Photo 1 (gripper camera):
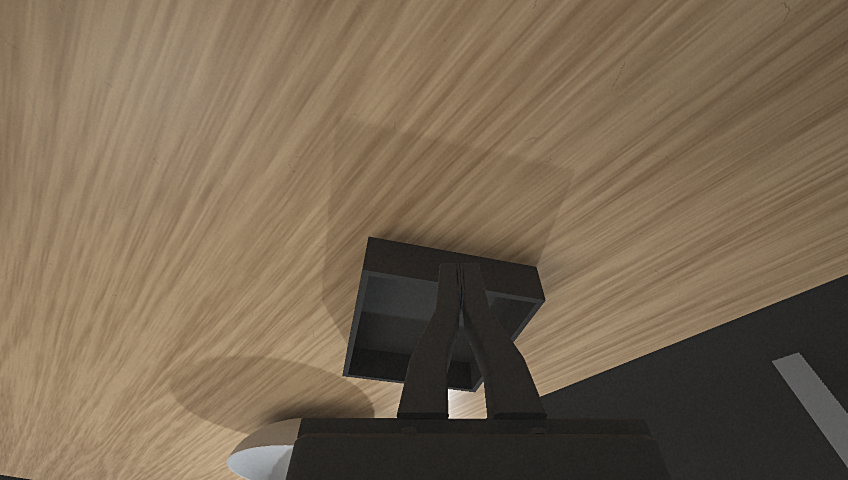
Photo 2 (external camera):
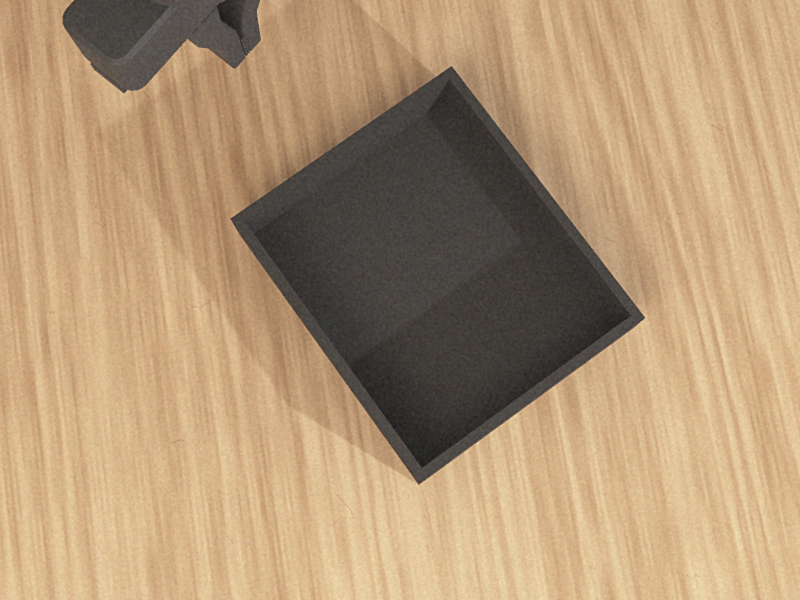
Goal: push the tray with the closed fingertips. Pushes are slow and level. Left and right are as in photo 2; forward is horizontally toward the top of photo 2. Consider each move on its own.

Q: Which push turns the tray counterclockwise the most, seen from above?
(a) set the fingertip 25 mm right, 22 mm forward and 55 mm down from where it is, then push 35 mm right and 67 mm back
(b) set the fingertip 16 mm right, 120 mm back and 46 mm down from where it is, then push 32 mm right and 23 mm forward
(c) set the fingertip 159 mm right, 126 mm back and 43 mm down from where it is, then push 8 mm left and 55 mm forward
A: (c)

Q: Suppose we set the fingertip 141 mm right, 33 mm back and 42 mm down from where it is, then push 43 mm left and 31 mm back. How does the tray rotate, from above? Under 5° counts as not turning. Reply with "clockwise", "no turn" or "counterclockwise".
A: no turn

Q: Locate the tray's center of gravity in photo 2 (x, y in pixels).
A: (435, 277)

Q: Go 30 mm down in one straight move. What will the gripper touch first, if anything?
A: Nothing

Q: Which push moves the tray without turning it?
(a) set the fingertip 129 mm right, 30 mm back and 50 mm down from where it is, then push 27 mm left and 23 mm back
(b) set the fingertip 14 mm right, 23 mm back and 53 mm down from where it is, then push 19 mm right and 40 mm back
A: (a)

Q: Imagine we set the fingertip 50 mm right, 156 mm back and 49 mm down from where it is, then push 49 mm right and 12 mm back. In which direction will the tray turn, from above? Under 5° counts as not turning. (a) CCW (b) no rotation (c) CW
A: a

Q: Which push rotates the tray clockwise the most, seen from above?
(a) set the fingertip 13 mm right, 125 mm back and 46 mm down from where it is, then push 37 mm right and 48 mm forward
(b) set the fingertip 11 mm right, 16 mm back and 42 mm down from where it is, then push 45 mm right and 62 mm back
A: (a)

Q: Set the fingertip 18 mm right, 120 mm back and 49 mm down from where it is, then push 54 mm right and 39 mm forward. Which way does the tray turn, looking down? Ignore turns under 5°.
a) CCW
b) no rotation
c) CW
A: b

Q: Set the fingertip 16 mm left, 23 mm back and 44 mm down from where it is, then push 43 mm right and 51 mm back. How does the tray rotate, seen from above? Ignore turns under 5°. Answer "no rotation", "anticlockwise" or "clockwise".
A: anticlockwise

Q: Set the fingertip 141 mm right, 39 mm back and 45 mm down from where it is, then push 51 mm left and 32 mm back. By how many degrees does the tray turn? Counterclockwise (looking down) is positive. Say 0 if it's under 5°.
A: 0

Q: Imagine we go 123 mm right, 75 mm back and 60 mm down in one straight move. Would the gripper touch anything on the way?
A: Yes

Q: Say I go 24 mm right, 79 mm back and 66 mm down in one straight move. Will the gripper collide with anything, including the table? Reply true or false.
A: true
